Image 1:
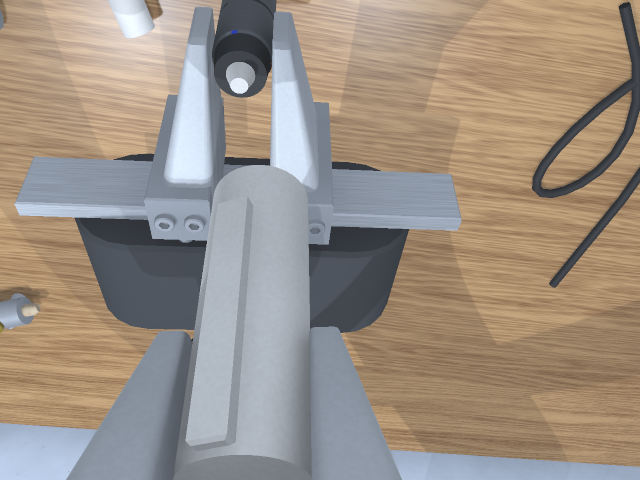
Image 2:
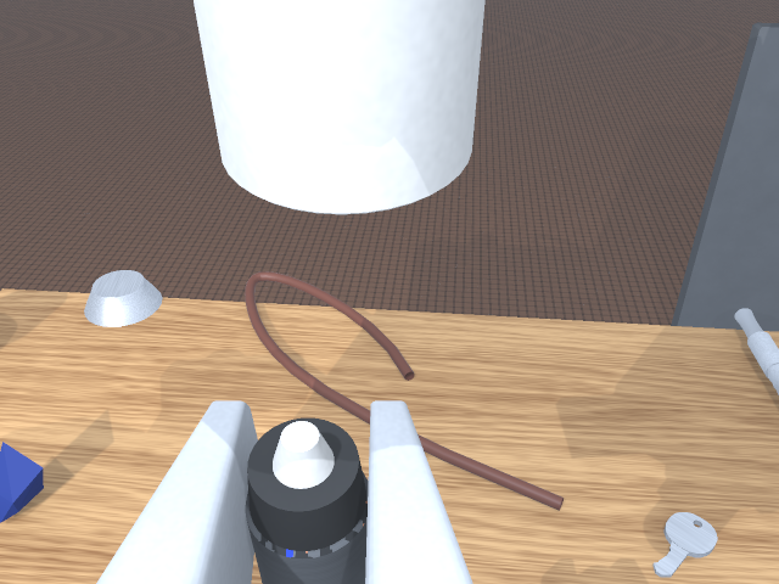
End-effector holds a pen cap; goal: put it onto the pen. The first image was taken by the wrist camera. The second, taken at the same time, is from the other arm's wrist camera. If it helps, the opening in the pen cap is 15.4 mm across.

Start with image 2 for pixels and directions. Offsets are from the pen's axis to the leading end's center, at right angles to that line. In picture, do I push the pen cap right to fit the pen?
No
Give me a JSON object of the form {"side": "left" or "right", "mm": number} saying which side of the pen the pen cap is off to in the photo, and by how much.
{"side": "right", "mm": 6.5}
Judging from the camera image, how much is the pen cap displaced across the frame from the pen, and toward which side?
6.5 mm toward the right
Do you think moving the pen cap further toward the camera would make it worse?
Yes
